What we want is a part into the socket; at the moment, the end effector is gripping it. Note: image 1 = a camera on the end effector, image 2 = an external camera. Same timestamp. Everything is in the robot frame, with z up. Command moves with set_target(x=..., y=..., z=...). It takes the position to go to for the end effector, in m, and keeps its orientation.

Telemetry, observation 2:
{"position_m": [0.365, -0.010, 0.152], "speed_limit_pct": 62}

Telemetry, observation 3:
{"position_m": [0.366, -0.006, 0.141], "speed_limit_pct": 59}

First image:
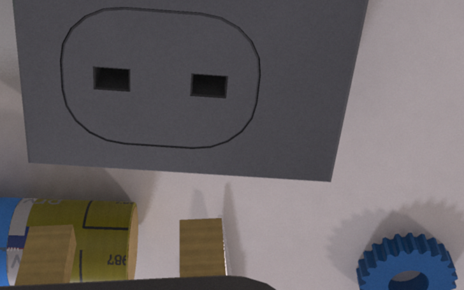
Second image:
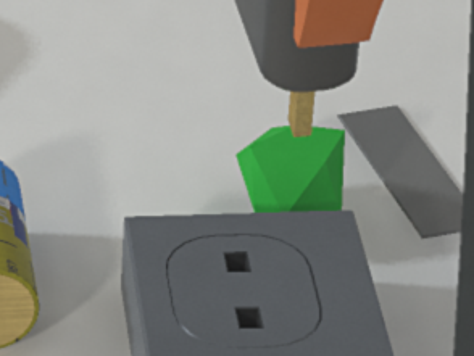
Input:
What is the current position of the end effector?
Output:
[0.366, -0.006, 0.141]

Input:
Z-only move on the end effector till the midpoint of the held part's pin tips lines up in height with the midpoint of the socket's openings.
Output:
set_target(x=0.366, y=-0.006, z=0.086)

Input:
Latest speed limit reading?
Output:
59%
